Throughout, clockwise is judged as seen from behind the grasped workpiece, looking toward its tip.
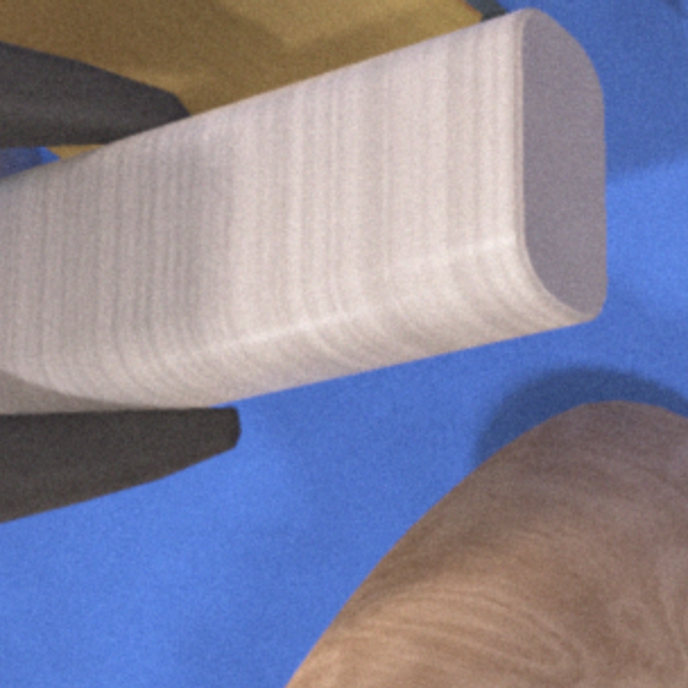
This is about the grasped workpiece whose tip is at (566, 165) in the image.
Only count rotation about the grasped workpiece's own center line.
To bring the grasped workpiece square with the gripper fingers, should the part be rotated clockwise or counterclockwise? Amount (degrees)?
clockwise, 12°

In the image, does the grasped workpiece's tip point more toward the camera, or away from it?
toward

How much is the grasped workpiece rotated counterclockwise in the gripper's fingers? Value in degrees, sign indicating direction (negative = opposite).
12
